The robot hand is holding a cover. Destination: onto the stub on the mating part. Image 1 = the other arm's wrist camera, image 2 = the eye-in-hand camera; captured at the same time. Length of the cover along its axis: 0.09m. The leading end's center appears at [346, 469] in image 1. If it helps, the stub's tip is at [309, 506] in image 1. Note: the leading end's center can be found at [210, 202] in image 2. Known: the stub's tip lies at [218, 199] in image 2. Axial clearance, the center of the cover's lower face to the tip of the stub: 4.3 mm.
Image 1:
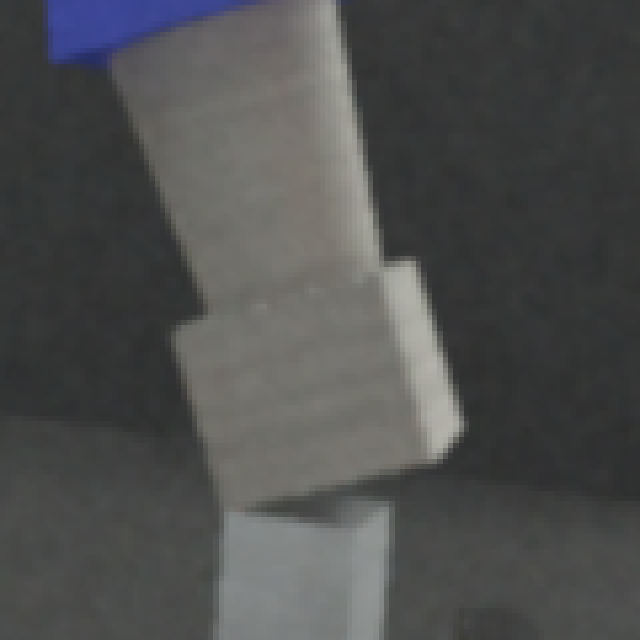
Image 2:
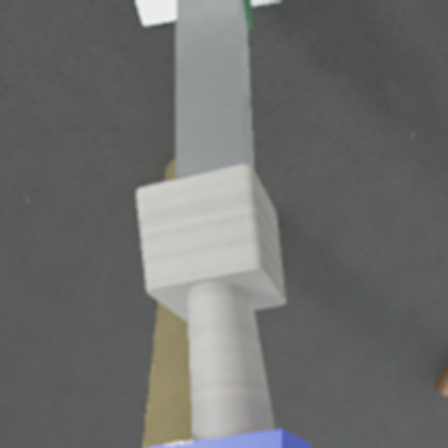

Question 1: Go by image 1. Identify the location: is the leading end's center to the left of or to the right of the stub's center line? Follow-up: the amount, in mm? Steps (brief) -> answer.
Leading end at [346, 469], stub at [309, 506]
Gap along the axis ≈ 4.3 mm
Pushed straight on, it lands at [343, 509]
Its miss has a component of 34.5 px to the right
Scale that way ≈ 9.51 px/mm
Offset = 34.5 / 9.51 = 3.6 mm
So: right, 3.6 mm
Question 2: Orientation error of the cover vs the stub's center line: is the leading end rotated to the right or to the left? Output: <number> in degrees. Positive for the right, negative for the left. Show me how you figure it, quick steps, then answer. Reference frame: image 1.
Leading end at [346, 469]
30 mm back along its center line: [267, 197]
If it were straight, that would be at [365, 187]
The difference has a component of 97.2 px to the left
At about 9.53 px/mm, that's 97.2 / 9.53 = 10.2 mm
Its tail end leans asin(10.2 / 30) = 20° that way, so its leading end points to the right
So: 20
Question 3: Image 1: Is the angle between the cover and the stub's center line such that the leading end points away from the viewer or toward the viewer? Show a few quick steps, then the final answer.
If it were straight, the cover would be seen about 78° from end-on
It's seen about 83° from end-on
Its tail end leans 83 - 78 = 5° away from the viewer, so its leading end points toward the viewer
So: toward
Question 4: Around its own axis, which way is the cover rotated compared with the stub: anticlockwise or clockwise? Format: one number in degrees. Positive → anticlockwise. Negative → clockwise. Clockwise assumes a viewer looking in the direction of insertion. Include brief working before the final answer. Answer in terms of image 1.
Across its leading end, its midline runs from [244, 494] to [451, 444]
Matched to the stub, that would run from [247, 492] to [449, 446]
So it's rolled about 6° anticlockwise
So: 6
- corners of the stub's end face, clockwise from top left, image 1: [224, 509], [267, 484], [391, 503], [355, 530]
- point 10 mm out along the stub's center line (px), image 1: [315, 413]
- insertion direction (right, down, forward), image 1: [-0.06, 1.00, 0.07]
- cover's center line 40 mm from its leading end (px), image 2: [231, 400]
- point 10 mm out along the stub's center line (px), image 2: [218, 237]
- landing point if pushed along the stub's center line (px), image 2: [209, 186]
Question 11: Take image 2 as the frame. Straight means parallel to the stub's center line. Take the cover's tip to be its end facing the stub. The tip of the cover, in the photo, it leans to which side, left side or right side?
left
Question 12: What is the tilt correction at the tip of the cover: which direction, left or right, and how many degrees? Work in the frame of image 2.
Right, 5°
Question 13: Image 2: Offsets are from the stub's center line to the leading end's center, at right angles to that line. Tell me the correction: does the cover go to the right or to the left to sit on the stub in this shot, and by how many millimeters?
To the right, 1.6 millimeters
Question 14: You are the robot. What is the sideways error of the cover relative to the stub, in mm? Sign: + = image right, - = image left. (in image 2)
-1.6 mm
